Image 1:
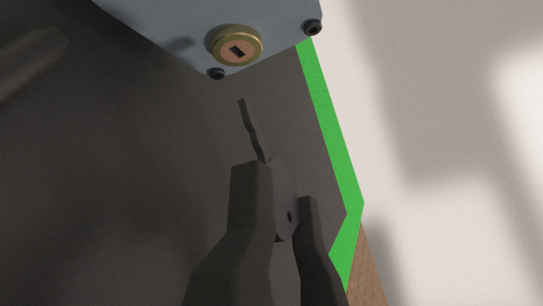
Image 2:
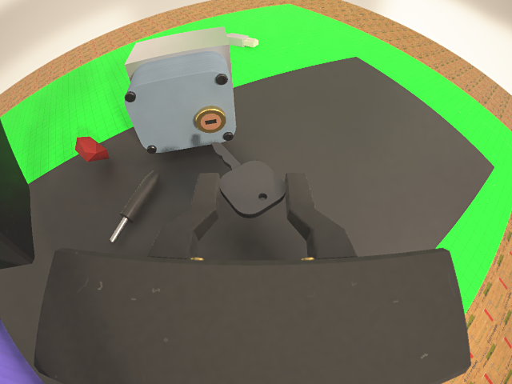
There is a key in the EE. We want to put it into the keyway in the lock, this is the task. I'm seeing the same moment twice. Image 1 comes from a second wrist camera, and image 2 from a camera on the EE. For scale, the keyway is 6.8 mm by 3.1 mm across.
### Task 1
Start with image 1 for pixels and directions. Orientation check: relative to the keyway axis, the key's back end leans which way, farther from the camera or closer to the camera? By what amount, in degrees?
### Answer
farther, 23°
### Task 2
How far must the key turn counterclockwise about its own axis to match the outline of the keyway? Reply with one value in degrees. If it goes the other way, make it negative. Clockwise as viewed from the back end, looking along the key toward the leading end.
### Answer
1
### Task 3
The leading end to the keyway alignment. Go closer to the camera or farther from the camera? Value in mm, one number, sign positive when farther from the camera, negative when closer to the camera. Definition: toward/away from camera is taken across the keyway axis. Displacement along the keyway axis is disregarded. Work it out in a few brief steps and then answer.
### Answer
Image 1: leading end at [241, 99], keyway at [237, 51]
Image 2: leading end at [213, 144], keyway at [210, 121]
Let g be the gap along the axis, d the offset away from image 1's camera, and s the offset to the right in image 1
s ≈ -0.5 mm
In image 1 it looks 15.3 mm out along the axis: 0.79 g + 0.61 d = 15.3
In image 2 it looks 0.0 mm across the axis (right is positive): 0.89 d + 0.45 s = 0.0
Solving: g = 19.2 mm, d = 0.3 mm
Final answer: -0.3
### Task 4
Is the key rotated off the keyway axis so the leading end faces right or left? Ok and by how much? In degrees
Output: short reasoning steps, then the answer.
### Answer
Leading end at [241, 99]
30 mm back along its center line: [271, 180]
If it were straight, that would be at [252, 184]
The difference has a component of 20.1 px right
At about 3.01 px/mm, that's 20.1 / 3.01 = 6.7 mm
Its back end leans asin(6.7 / 30) = 13° that way, so its leading end points left
Final answer: left, 13°
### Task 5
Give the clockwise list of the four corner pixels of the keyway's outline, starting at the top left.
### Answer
[228, 48], [235, 45], [246, 54], [239, 58]
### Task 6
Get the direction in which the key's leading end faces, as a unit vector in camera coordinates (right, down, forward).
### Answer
[-0.34, -0.94, -0.10]
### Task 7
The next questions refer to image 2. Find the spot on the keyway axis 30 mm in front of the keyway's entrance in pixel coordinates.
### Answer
[214, 157]
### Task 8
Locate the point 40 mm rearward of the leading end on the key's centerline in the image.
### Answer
[256, 192]
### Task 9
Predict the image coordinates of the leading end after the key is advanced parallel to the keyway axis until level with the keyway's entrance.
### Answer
[211, 122]
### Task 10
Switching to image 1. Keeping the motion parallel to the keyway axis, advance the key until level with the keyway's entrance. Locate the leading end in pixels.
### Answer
[236, 52]
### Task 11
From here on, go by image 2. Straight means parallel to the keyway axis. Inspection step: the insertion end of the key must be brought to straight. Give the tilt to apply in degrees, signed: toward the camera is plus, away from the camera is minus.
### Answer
2°
